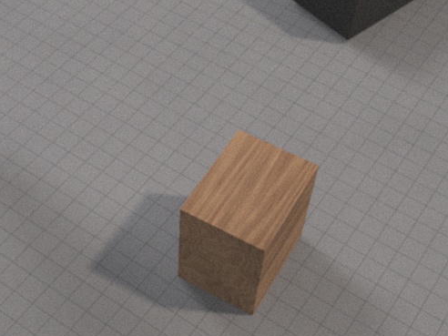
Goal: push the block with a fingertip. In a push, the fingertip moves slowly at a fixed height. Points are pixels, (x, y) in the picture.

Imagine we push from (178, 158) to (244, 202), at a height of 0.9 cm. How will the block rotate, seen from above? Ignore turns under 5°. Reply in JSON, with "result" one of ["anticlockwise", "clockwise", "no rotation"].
{"result": "clockwise"}
